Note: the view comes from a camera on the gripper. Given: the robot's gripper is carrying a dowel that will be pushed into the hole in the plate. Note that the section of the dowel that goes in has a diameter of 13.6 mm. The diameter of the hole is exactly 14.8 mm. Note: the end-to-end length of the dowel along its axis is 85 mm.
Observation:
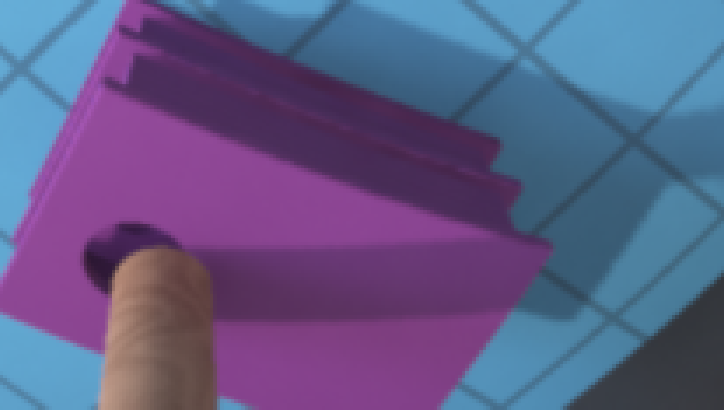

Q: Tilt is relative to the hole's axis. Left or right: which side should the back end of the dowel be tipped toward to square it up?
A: Left

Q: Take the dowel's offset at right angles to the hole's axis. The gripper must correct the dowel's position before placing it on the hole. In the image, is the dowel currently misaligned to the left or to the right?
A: To the right

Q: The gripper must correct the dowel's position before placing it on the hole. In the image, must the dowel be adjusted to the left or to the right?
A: To the left

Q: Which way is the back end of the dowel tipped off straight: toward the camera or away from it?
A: The back end is tipped toward the camera.

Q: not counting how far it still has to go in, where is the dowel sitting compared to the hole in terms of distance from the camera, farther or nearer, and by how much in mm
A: farther, 3 mm

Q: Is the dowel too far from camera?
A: Yes
